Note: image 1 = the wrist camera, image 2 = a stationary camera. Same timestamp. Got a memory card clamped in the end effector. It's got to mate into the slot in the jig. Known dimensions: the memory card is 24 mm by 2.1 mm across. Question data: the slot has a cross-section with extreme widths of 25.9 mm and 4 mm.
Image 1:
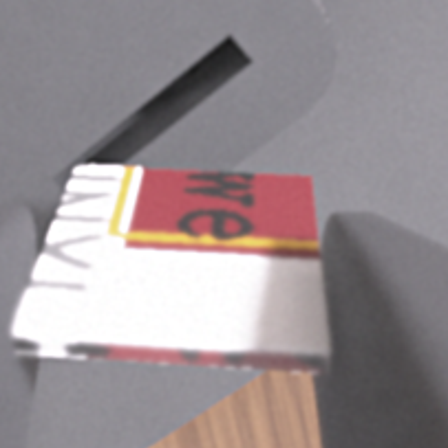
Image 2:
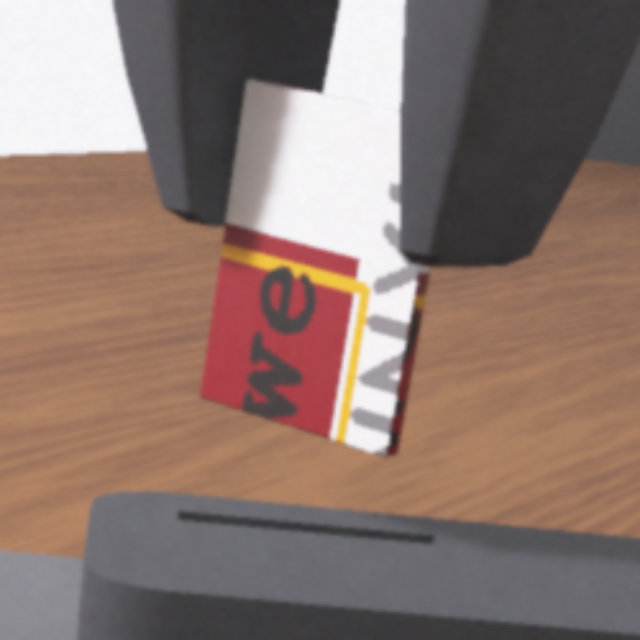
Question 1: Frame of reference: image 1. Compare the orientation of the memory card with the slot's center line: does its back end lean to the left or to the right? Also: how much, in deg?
Left, 3°
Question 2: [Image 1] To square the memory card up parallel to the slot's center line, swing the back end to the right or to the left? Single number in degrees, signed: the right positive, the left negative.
3
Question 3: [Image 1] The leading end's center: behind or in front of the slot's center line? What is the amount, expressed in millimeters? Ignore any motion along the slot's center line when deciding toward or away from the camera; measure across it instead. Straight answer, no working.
Behind, 2.5 mm
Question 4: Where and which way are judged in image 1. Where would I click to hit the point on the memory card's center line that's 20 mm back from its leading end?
[178, 275]
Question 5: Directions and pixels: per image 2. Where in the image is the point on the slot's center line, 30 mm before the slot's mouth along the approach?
[342, 222]
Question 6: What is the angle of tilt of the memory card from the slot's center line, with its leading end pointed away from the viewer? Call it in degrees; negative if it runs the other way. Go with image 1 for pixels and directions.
-1
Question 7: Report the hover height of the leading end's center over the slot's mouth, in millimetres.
9.0 mm
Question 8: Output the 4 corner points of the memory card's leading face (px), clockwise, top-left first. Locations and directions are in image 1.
[76, 164], [311, 174], [310, 193], [77, 183]
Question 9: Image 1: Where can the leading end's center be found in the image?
[192, 179]
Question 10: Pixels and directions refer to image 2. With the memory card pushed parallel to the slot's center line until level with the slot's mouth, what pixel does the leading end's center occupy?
[286, 514]
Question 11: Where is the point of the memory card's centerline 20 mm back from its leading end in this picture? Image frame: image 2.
[328, 226]
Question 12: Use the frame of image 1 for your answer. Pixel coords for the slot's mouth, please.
[149, 122]
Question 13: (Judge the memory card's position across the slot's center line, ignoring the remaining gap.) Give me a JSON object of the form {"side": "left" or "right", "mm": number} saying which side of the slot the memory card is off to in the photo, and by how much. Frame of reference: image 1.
{"side": "right", "mm": 5.0}
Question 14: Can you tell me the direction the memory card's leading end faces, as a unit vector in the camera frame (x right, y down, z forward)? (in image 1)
[0.14, -0.46, 0.88]
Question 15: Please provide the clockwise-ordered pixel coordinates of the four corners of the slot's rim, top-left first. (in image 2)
[177, 510], [433, 535], [438, 544], [177, 519]
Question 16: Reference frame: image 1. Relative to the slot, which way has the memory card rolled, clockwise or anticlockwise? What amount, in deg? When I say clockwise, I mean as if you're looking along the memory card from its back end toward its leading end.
Clockwise, 41°
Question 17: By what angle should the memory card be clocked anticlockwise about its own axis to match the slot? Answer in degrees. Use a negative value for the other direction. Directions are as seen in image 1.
41
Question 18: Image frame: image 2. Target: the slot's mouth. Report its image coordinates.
[307, 527]
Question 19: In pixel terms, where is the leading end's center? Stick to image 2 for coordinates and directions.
[296, 426]
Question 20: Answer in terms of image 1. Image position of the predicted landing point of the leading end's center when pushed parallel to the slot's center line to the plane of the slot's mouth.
[193, 146]
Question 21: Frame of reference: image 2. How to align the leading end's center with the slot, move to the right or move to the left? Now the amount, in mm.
Right, 2.3 mm
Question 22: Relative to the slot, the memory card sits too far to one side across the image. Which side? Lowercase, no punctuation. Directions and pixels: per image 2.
left
